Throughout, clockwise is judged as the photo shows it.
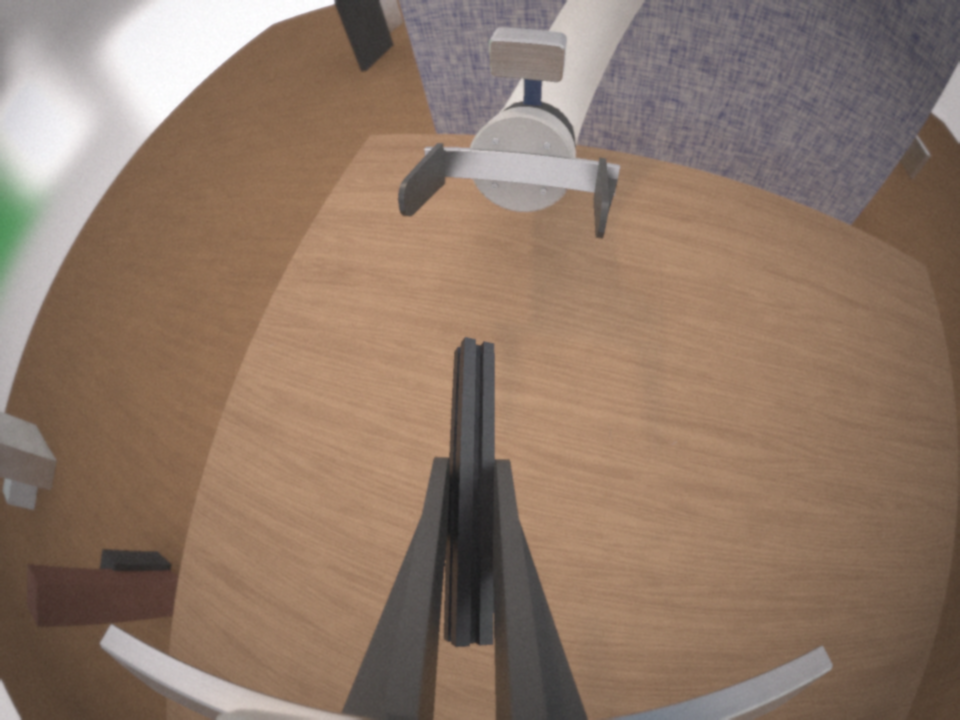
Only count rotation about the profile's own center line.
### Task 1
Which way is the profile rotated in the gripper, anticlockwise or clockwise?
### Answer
Clockwise
